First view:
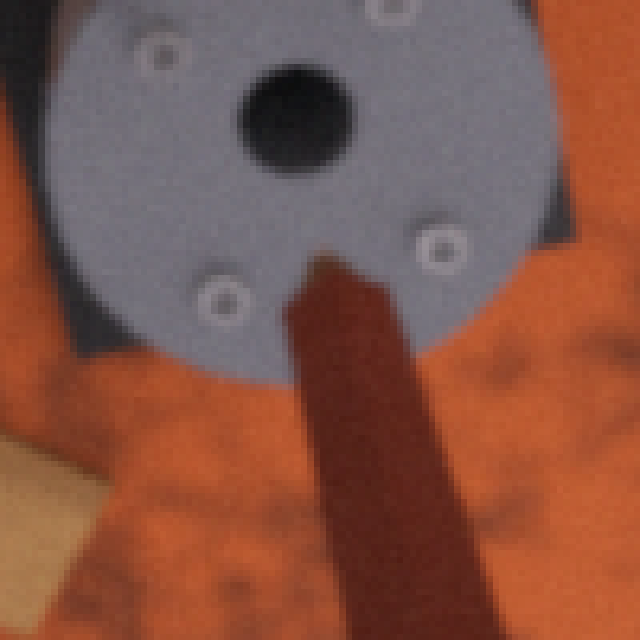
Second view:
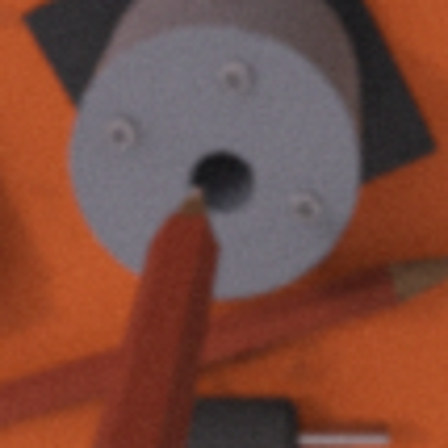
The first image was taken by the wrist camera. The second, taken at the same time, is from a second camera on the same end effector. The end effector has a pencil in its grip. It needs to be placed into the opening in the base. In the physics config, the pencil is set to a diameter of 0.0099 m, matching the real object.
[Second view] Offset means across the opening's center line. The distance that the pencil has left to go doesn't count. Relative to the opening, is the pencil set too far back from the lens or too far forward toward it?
Too far forward toward the lens, 6.1 mm.

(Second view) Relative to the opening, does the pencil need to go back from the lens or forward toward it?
Back from the lens, 6.1 mm.
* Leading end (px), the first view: (320, 250)
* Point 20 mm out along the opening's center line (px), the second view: (212, 231)
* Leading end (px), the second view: (197, 191)
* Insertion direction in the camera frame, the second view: [0.19, -0.46, 0.87]
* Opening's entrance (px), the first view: (296, 120)
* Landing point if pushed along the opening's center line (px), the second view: (208, 144)
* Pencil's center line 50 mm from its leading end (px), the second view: (163, 341)
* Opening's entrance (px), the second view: (222, 182)
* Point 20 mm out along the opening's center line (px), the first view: (315, 172)
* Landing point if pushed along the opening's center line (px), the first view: (301, 192)
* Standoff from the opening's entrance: 20.1 mm

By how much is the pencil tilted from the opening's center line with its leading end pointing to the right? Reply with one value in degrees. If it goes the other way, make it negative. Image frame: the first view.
1

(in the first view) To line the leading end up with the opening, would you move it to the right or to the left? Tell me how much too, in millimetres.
Left, 0.2 mm
